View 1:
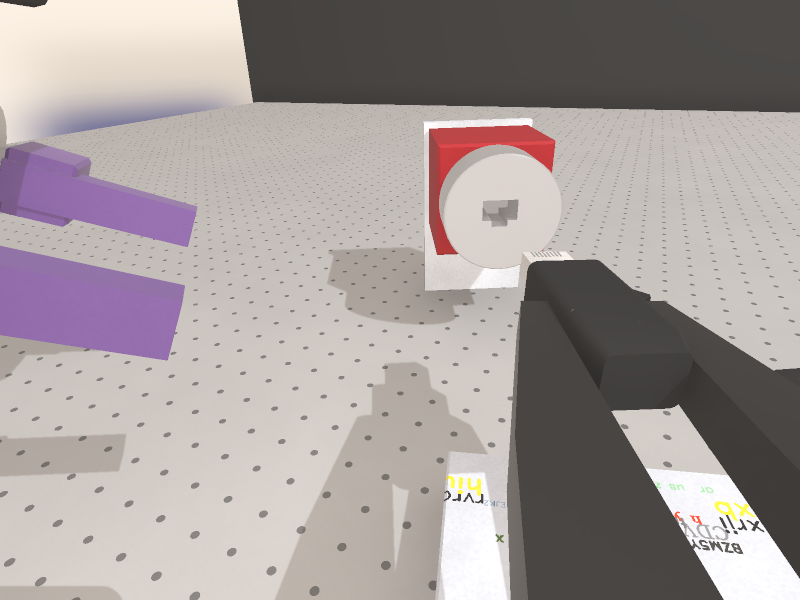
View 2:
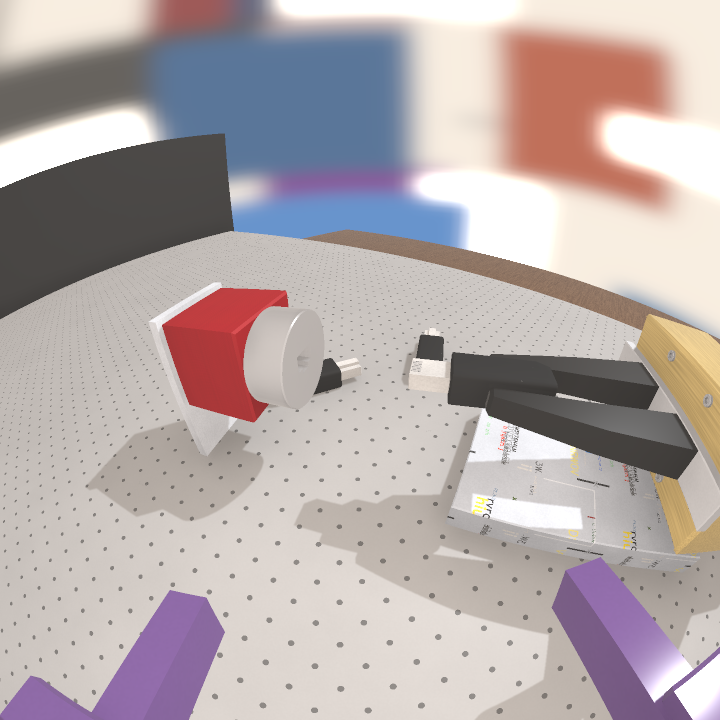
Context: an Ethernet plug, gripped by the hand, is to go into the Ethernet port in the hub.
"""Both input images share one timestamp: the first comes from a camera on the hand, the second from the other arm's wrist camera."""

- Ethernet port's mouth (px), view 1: [500, 210]
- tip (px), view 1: [542, 263]
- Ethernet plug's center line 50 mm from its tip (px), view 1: [630, 366]
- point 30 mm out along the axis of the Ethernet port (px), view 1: [521, 241]
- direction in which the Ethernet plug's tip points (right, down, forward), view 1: [-0.06, -0.44, 0.90]
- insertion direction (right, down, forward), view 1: [-0.03, -0.46, 0.89]
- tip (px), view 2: [410, 373]
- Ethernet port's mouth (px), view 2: [304, 357]
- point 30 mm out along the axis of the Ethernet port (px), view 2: [377, 368]
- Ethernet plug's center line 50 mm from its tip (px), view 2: [538, 386]
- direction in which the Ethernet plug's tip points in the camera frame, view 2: [-0.97, -0.10, 0.24]
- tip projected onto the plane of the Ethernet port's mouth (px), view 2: [307, 358]
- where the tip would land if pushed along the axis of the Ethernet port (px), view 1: [507, 214]

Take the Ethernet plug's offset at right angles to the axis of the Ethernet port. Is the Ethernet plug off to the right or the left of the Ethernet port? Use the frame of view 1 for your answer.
It's off to the right.

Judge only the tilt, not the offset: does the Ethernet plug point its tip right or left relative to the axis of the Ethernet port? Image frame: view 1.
left

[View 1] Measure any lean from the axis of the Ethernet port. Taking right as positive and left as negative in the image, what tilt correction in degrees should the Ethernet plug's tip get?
2°

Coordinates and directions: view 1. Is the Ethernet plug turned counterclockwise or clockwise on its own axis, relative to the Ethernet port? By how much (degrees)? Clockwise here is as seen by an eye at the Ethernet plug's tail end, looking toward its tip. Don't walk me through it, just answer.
clockwise, 2°

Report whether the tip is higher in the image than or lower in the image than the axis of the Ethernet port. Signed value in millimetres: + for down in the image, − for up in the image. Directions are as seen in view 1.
2

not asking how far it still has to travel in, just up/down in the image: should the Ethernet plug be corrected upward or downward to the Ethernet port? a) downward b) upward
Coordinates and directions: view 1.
b

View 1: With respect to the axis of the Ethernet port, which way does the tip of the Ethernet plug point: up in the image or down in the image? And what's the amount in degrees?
down, 1°
